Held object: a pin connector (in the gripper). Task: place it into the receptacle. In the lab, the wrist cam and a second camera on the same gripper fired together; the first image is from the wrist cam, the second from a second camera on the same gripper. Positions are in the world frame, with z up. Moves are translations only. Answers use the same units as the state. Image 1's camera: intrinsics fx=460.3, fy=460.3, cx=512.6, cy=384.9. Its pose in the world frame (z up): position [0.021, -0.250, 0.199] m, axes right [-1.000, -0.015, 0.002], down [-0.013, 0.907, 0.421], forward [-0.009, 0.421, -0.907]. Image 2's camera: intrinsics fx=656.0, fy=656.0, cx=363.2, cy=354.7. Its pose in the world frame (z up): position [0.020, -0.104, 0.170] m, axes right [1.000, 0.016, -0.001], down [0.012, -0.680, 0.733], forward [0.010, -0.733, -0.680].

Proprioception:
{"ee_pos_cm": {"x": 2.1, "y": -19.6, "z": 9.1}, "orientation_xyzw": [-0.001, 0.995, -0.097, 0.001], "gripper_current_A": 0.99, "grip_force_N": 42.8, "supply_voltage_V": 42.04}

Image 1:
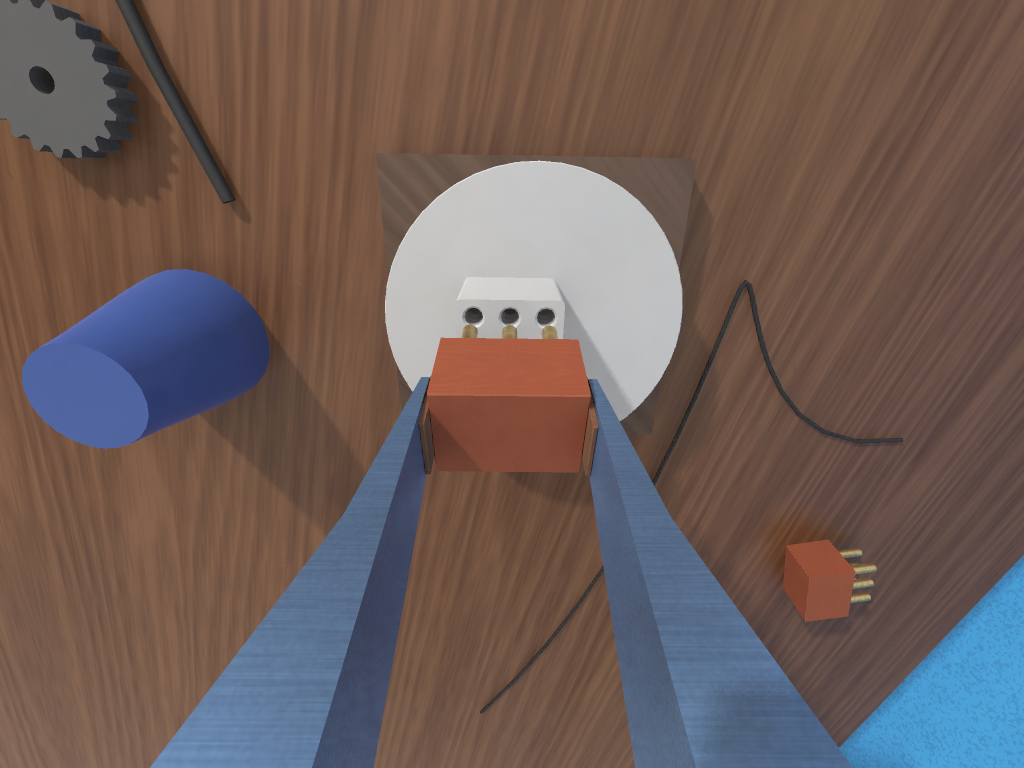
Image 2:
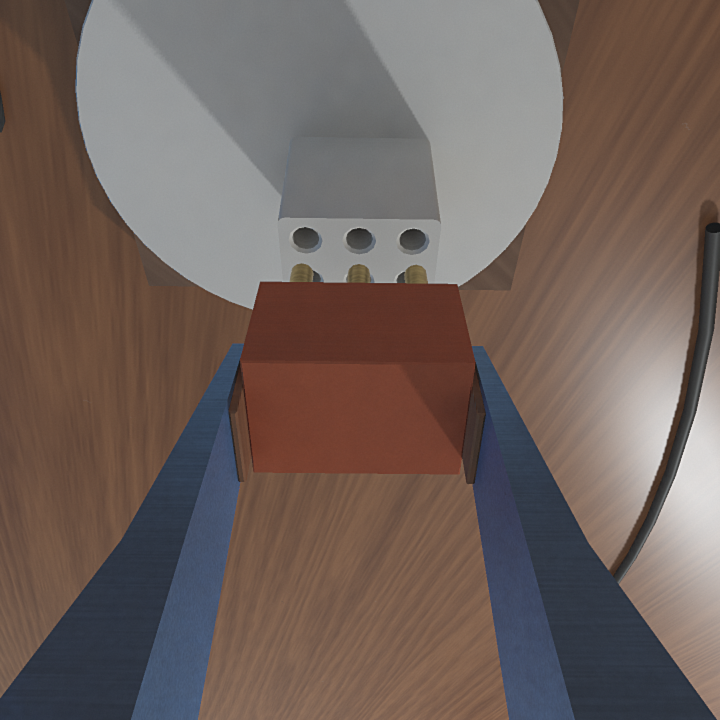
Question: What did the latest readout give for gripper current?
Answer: 0.99 A

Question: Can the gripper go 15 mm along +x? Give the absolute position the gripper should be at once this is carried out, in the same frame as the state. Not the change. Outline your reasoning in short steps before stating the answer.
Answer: Now at {"x": 2.1, "y": -19.6, "z": 9.1}
Move by {"x": 1.5, "y": 0.0, "z": 0.0}
x: 2.1 + 1.5 = 3.6
y: -19.6 + 0.0 = -19.6
z: 9.1 + 0.0 = 9.1
Final answer: {"x": 3.6, "y": -19.6, "z": 9.1}
